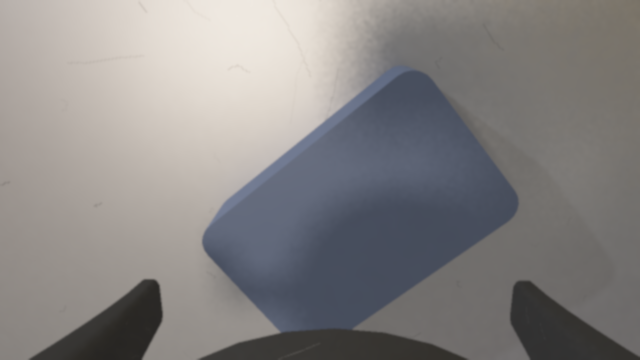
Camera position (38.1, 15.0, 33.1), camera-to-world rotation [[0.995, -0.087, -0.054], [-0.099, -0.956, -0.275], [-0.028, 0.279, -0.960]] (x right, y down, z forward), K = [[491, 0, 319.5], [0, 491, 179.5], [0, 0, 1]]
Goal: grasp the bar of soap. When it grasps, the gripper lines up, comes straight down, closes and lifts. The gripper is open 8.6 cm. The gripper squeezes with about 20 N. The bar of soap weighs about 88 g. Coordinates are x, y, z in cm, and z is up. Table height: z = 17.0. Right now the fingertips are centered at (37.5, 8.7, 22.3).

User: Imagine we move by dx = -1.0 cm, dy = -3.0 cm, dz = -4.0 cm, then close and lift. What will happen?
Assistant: It slips out as the fingers close.
